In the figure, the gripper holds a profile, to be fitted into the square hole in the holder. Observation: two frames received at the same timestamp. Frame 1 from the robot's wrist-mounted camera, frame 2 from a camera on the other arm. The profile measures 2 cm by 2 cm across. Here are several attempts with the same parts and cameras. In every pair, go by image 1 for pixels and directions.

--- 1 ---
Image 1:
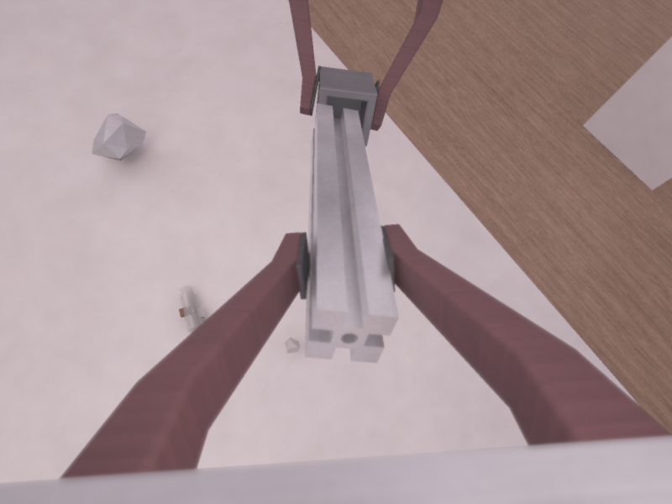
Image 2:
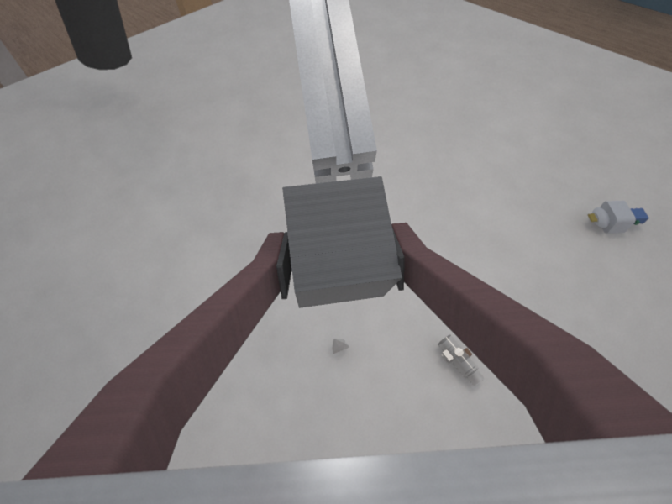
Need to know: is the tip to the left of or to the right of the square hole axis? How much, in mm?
Left, 5.8 mm
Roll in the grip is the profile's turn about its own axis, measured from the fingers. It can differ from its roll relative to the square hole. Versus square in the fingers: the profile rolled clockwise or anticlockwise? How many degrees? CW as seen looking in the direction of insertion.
Clockwise, 16 degrees
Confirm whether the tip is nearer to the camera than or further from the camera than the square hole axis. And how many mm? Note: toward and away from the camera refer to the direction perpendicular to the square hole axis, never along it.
Nearer, 1.5 mm

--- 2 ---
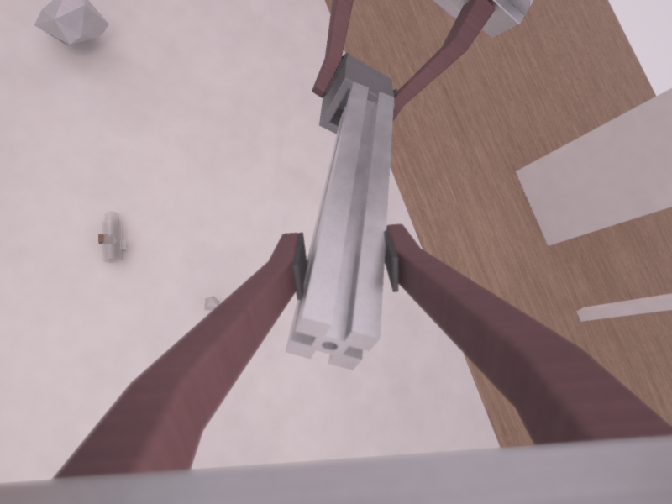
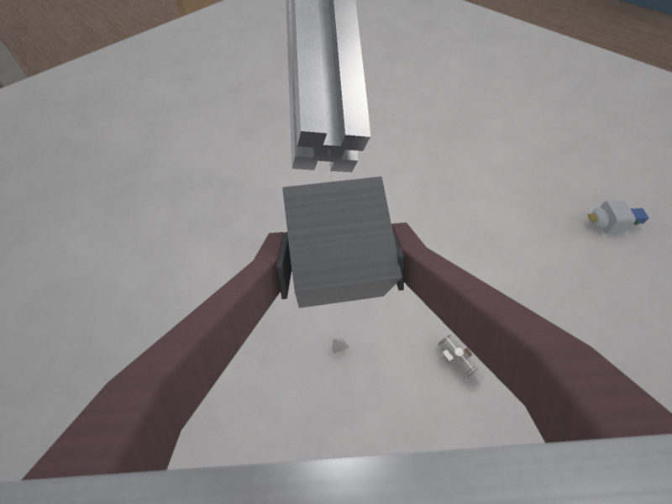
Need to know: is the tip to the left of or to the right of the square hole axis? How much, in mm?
Right, 5.1 mm
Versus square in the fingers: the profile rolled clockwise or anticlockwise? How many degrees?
Clockwise, 22 degrees
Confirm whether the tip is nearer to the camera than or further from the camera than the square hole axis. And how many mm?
Nearer, 9.7 mm

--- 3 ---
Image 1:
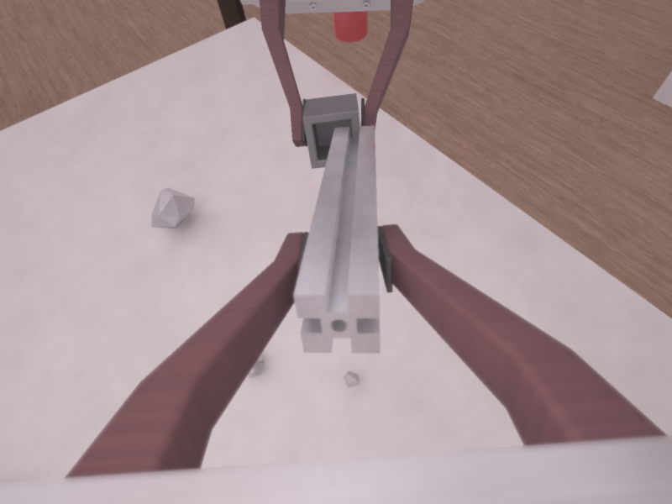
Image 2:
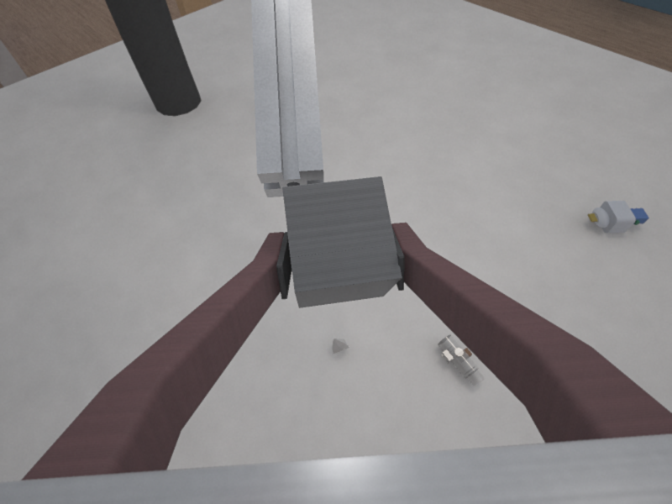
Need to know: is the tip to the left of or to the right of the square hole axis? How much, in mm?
Right, 11.2 mm
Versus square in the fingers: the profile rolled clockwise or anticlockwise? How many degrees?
0 degrees
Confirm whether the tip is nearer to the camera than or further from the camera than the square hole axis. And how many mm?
0.0 mm

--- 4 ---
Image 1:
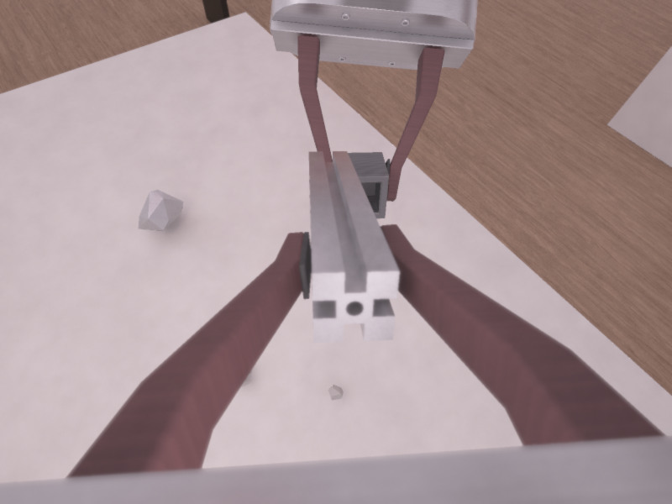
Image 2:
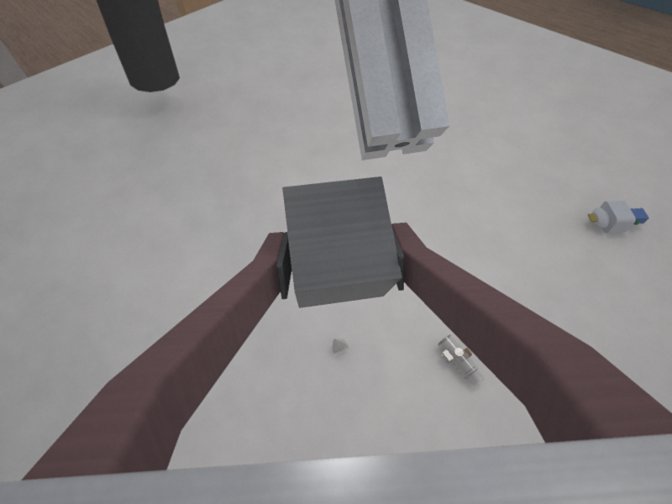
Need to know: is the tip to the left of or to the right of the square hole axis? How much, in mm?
Left, 17.3 mm
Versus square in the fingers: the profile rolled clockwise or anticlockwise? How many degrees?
Clockwise, 5 degrees
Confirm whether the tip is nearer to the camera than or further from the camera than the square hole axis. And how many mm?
Nearer, 23.7 mm
